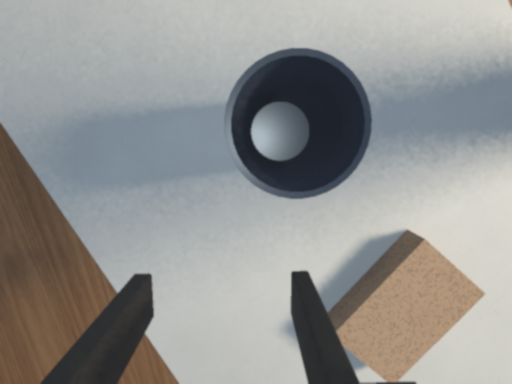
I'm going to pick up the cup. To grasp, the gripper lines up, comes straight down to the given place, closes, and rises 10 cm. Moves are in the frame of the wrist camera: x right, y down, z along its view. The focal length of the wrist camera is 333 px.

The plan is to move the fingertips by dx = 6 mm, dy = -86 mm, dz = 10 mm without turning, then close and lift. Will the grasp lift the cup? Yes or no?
No

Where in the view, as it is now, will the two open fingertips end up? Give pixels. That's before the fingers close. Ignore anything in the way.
(173, 106) and (301, 106)

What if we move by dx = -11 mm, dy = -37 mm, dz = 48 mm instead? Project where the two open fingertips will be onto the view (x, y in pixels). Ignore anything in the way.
(159, 206) and (262, 205)

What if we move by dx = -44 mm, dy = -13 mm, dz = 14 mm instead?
(71, 258) and (197, 256)

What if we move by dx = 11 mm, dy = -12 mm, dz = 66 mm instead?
(203, 243) and (297, 242)
